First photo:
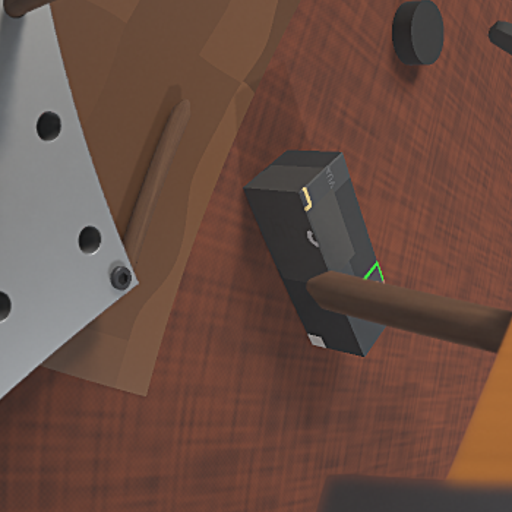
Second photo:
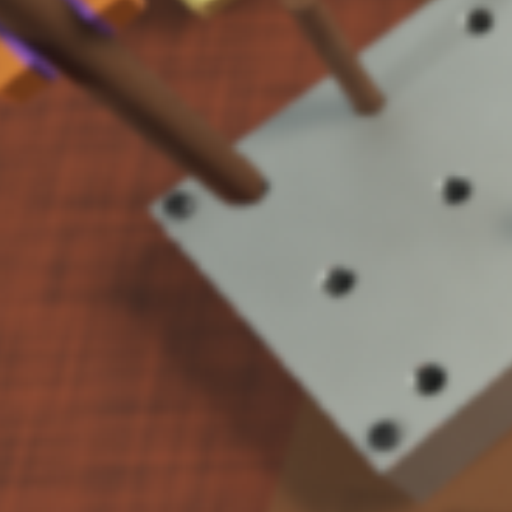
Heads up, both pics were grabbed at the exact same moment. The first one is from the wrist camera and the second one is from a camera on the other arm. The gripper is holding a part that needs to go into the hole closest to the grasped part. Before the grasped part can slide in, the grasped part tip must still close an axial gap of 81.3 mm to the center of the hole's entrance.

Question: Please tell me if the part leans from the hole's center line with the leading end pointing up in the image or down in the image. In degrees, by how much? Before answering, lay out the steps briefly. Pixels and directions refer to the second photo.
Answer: Leading end at (254, 197)
30 mm back along its center line: (131, 92)
If it were straight, that would be at (145, 81)
The difference has a component of 11.6 px down in the image
At about 6.95 px/mm, that's 11.6 / 6.95 = 1.7 mm
Its back end leans asin(1.7 / 30) = 3° that way, so its leading end points up in the image
Answer: 3° up

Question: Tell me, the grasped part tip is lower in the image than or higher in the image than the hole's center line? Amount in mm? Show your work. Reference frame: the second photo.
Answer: Leading end at (254, 197), hole at (428, 379)
Gap along the axis ≈ 81.3 mm
Pushed straight in, it lands at (429, 384)
Its miss has a component of 5.4 px down in the image
Scale that way ≈ 4.43 px/mm
Offset = 5.4 / 4.43 = 1.2 mm
Answer: 1.2 mm lower
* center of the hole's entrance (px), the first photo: (90, 240)
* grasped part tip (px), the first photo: (310, 285)
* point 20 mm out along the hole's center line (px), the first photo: (127, 248)
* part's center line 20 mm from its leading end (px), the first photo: (401, 308)
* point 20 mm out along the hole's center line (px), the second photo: (396, 344)
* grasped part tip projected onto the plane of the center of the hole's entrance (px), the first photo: (93, 239)
